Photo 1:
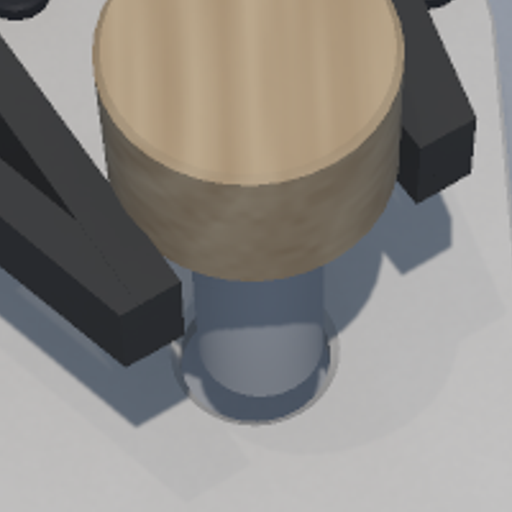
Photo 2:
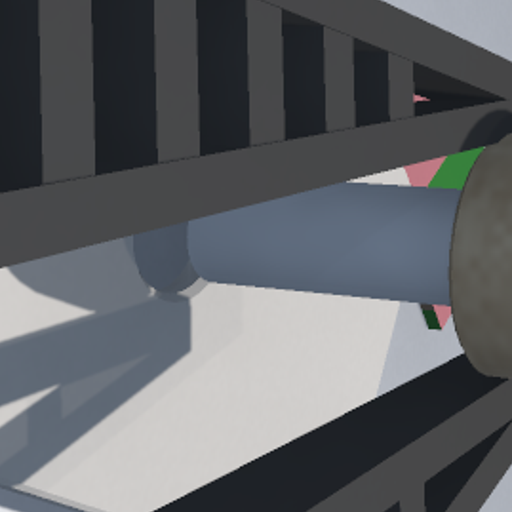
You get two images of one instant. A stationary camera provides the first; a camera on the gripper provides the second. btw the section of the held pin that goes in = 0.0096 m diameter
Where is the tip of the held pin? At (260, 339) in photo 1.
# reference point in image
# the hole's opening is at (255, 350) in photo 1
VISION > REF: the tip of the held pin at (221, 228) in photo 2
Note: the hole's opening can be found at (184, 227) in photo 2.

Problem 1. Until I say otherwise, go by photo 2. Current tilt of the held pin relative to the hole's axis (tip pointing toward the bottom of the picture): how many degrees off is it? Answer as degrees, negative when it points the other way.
-1.1
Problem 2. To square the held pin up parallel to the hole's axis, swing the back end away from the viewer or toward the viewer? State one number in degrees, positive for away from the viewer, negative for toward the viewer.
-1.8
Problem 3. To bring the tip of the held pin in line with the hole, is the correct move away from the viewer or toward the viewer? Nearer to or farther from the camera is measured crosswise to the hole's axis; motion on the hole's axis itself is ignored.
toward
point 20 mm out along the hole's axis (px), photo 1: (251, 215)
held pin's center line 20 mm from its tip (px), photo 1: (255, 210)
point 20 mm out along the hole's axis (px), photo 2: (376, 238)
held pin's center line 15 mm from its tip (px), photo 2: (368, 240)
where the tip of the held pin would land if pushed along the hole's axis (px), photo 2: (191, 226)
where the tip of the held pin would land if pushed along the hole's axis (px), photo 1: (261, 360)
